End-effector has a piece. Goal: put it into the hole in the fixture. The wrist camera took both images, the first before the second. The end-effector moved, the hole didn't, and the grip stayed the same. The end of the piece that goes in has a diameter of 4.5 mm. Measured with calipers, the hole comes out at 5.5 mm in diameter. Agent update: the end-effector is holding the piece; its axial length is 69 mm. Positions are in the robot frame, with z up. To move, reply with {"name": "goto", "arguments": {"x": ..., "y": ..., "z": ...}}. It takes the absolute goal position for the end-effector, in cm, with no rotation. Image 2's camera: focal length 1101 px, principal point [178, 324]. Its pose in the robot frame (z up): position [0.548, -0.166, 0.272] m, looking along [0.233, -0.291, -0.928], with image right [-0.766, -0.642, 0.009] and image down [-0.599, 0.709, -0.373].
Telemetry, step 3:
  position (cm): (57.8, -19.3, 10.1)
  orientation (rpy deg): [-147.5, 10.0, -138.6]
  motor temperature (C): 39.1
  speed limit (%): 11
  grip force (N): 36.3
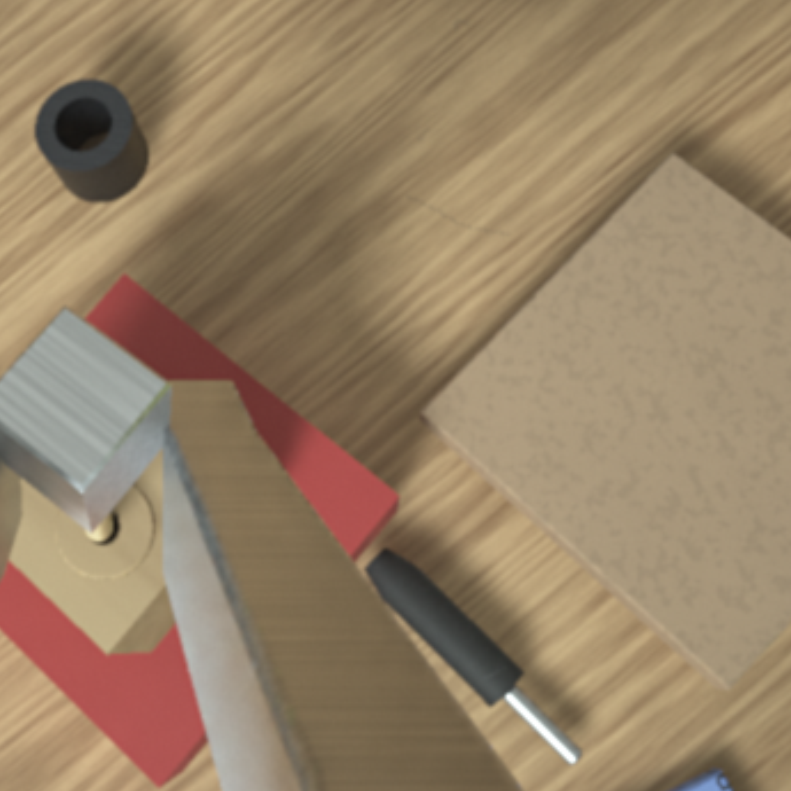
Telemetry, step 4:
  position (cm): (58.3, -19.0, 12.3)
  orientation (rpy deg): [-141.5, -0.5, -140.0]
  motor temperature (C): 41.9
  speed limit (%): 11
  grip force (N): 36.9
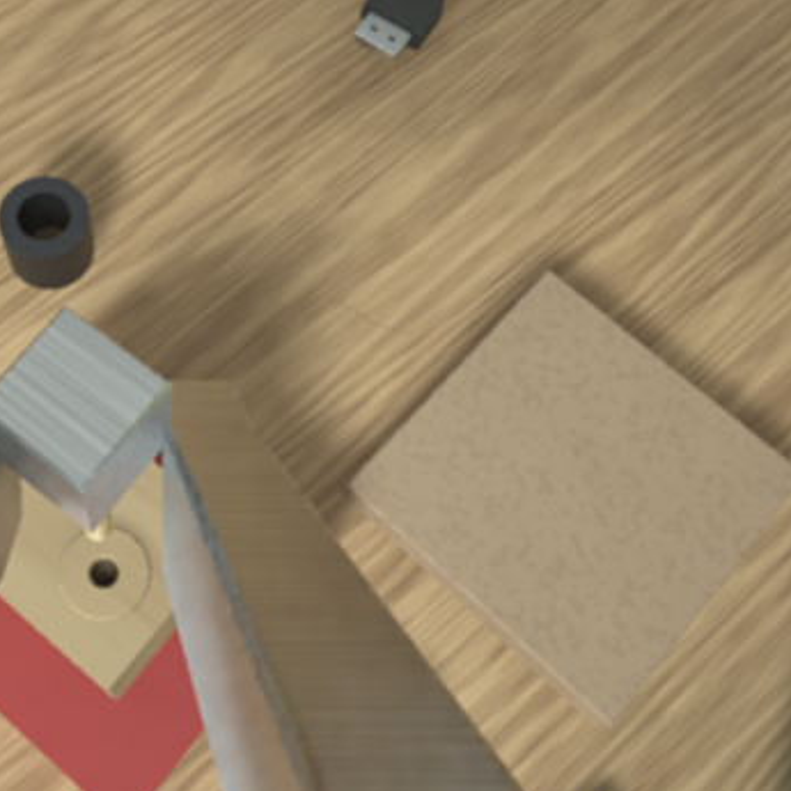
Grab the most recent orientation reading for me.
[-141.5, -0.5, -140.0]
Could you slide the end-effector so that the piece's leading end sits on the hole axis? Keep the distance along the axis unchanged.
{"name": "goto", "arguments": {"x": 58.1, "y": -18.7, "z": 12.3}}
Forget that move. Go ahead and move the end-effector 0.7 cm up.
{"name": "goto", "arguments": {"x": 58.3, "y": -19.0, "z": 13.0}}
